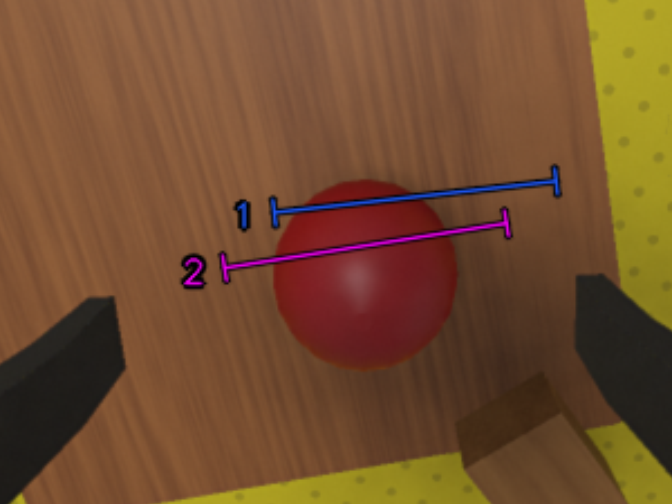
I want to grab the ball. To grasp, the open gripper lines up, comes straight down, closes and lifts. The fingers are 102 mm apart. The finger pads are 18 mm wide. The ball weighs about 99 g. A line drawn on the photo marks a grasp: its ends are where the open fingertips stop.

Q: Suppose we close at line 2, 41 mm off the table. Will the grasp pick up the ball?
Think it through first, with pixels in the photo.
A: Open fingertips: [224, 267] and [506, 223]
Way in: clear.
The fingers overlap it by 26 mm from their tips.
Width at the pads: 65 mm
Once gripped, the pads press on it about 15° from head-on.
Weight: about 99 g
Center of mass: [365, 270], 13 mm horizontally from the middle of where it's gripped
The pads can hold that.
Answer: Yes.
